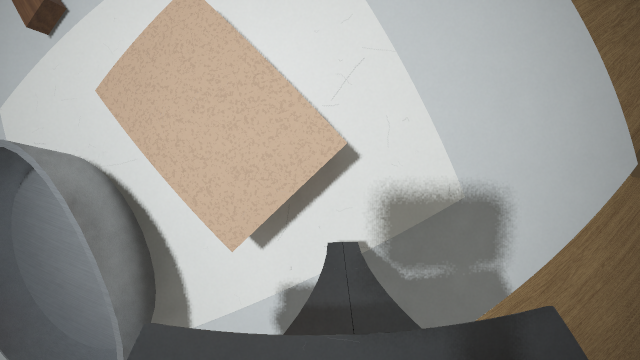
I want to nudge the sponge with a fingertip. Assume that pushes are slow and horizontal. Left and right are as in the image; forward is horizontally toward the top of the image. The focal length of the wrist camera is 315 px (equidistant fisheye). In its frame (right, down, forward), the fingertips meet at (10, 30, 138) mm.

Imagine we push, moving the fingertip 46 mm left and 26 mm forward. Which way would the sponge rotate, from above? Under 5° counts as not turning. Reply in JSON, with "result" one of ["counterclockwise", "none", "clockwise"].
{"result": "clockwise"}

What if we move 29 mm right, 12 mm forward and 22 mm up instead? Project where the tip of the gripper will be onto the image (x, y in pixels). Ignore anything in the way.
(422, 231)

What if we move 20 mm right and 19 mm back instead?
(384, 283)

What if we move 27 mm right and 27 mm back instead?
(397, 297)
